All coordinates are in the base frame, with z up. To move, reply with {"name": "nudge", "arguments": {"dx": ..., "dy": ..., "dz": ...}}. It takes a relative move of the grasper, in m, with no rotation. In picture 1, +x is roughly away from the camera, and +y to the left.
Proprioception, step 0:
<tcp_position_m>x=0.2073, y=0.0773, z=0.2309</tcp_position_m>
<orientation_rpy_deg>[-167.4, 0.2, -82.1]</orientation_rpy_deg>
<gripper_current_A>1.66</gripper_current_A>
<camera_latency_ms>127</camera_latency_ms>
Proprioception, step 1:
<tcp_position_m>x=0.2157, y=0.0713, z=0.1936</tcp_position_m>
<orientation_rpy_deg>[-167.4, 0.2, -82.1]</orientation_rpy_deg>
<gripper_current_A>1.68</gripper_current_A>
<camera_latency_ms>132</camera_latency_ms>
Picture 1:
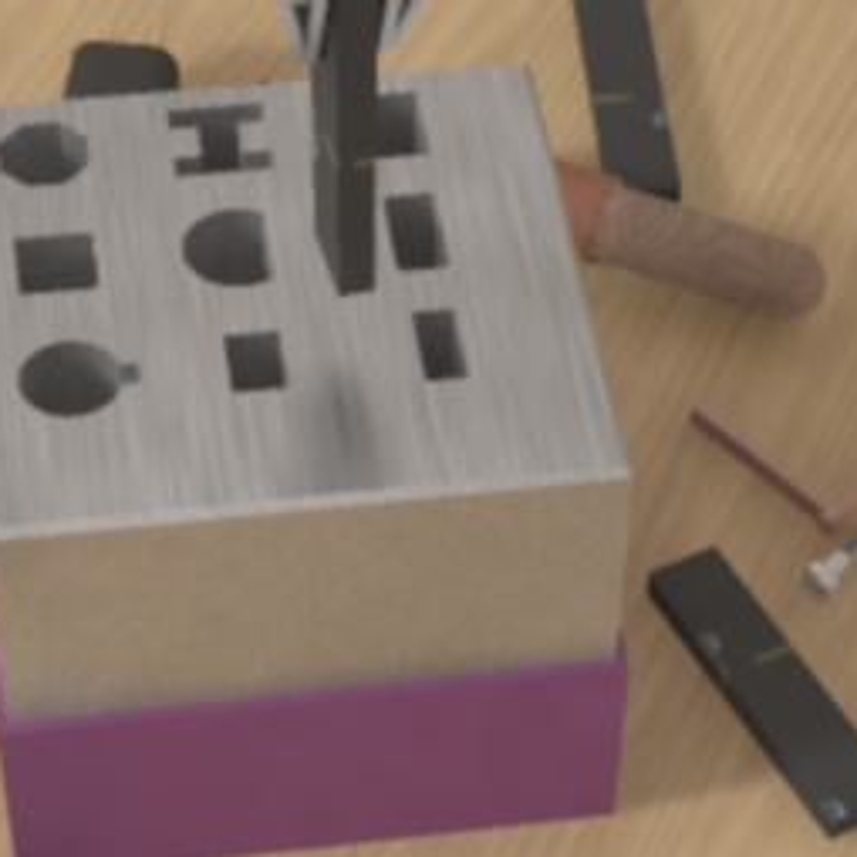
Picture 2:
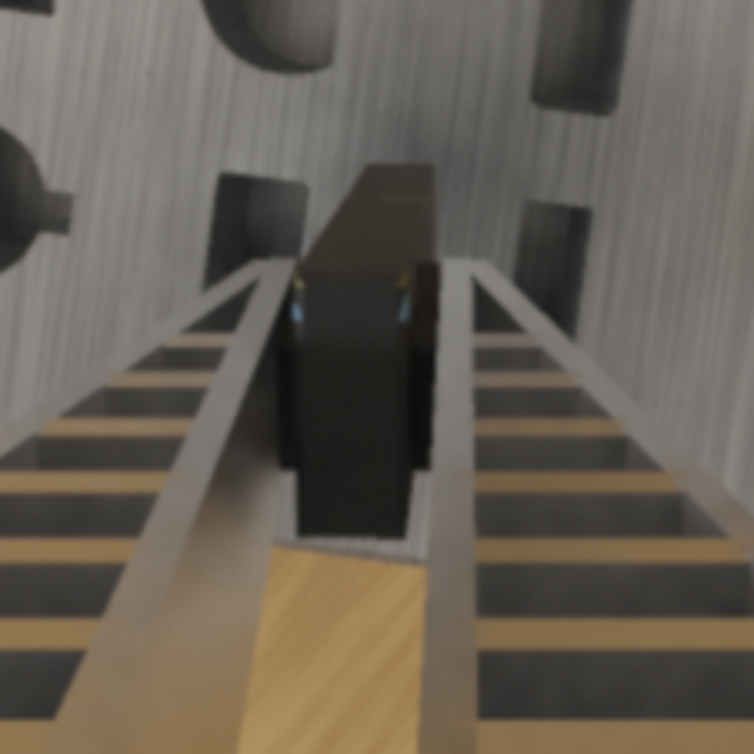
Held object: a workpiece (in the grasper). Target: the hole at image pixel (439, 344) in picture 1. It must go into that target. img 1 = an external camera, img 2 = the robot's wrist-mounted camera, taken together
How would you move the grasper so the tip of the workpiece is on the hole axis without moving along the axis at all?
{"name": "nudge", "arguments": {"dx": -0.0049, "dy": -0.0190, "dz": 0.0000}}
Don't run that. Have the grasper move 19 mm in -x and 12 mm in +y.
{"name": "nudge", "arguments": {"dx": -0.0190, "dy": 0.0120, "dz": 0.0000}}
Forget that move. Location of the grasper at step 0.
x=0.2073, y=0.0773, z=0.2309
